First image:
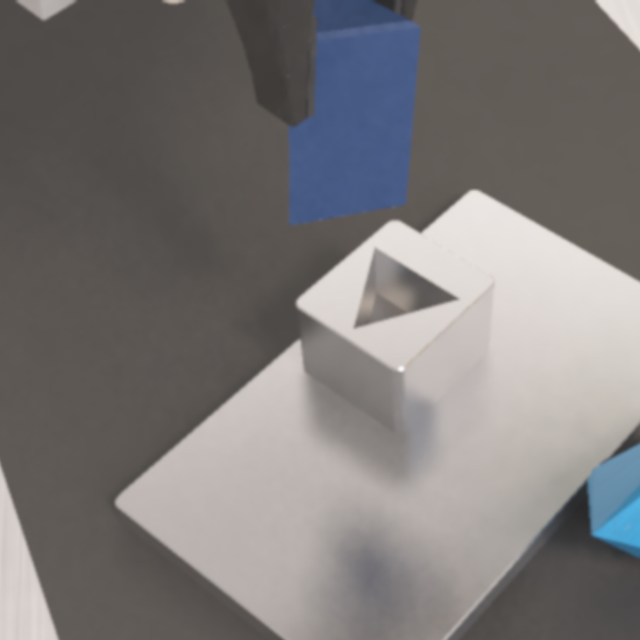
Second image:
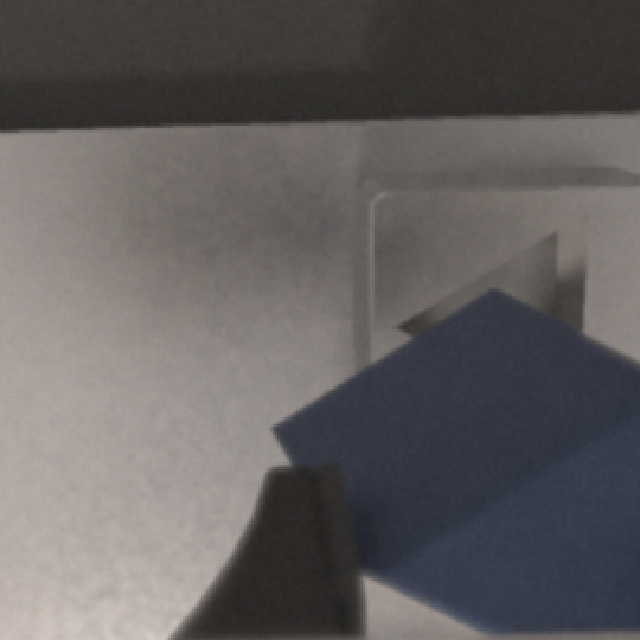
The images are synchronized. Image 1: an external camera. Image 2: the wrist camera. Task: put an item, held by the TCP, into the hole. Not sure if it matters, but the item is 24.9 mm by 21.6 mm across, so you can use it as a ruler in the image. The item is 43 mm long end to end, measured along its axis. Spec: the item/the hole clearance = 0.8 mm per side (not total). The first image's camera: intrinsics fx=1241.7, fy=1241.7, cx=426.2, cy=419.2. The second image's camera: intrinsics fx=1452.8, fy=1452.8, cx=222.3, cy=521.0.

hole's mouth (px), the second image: (520, 324)
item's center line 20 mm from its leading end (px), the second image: (471, 472)
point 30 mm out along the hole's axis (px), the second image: (574, 375)
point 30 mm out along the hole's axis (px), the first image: (394, 200)
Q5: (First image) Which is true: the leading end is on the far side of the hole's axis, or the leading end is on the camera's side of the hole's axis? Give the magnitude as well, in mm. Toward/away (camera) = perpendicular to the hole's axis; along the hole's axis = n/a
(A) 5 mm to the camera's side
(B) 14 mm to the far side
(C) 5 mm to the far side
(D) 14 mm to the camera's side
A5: D
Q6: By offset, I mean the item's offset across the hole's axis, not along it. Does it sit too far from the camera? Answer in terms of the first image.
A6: No.
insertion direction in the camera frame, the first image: [-0.01, 0.59, 0.81]
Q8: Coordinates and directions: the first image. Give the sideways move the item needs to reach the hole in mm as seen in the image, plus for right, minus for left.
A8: +12 mm
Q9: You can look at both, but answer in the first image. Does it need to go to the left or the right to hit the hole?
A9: right
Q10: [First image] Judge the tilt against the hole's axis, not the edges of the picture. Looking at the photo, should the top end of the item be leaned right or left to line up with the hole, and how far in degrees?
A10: Left, 4.3°
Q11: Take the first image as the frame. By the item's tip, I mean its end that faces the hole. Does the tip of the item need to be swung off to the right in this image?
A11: Yes.
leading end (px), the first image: (337, 196)
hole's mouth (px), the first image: (396, 291)
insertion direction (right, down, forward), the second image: [0.01, -0.31, 0.95]
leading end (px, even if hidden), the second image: (415, 417)
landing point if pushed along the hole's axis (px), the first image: (346, 336)
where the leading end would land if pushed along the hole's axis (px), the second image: (372, 331)
